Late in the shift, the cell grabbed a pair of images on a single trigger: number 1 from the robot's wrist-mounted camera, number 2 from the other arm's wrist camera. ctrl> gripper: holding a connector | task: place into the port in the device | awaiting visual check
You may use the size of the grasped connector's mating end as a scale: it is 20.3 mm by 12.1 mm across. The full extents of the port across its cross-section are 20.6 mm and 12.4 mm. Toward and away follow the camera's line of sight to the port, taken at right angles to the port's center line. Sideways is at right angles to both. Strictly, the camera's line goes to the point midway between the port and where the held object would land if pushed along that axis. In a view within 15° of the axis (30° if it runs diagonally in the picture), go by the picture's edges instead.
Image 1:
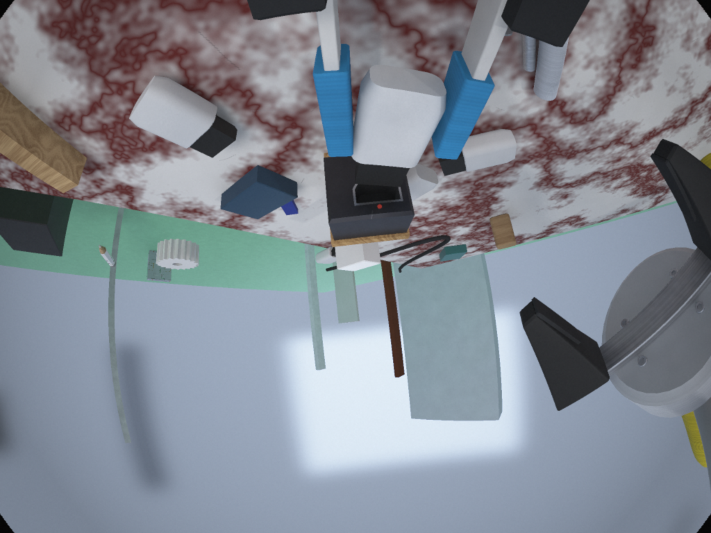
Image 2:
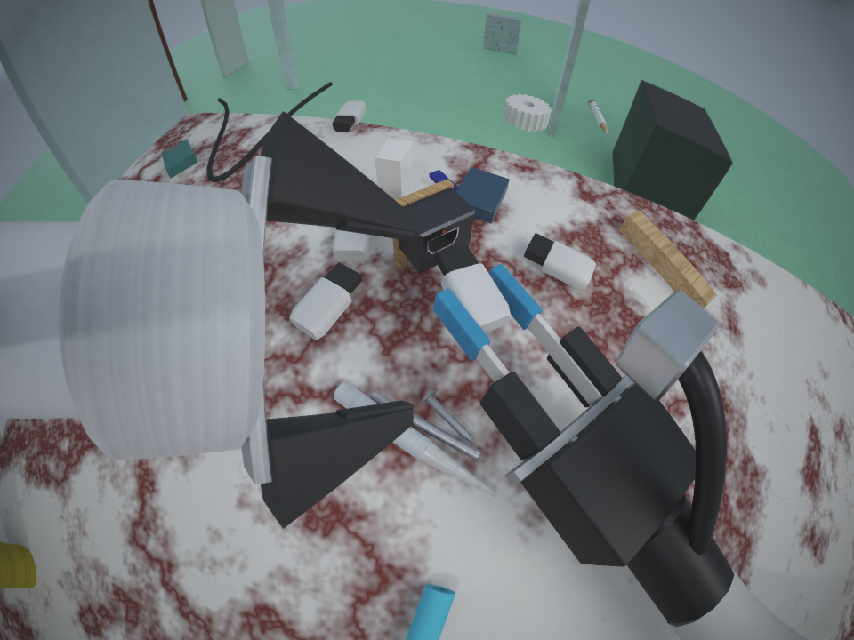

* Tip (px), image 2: (449, 254)
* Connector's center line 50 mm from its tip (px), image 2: (490, 322)
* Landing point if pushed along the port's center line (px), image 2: (442, 245)
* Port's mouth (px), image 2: (442, 241)

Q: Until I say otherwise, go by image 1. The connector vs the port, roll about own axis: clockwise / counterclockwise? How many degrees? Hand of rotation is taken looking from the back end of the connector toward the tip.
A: Clockwise, 6.2 degrees

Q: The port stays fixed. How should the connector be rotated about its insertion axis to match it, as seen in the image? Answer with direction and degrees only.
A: counterclockwise 6.2 degrees

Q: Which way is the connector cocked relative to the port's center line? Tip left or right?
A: Left
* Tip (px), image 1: (377, 174)
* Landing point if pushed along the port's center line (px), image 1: (376, 183)
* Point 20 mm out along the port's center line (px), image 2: (462, 263)
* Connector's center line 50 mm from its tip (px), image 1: (406, 85)
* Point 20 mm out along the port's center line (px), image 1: (379, 166)

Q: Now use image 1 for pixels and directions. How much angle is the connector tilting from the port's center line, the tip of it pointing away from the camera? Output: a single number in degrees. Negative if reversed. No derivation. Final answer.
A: -4.5
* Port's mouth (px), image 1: (376, 189)

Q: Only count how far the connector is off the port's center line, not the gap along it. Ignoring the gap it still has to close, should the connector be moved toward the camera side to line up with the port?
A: Yes

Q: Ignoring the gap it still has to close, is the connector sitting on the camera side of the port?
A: No
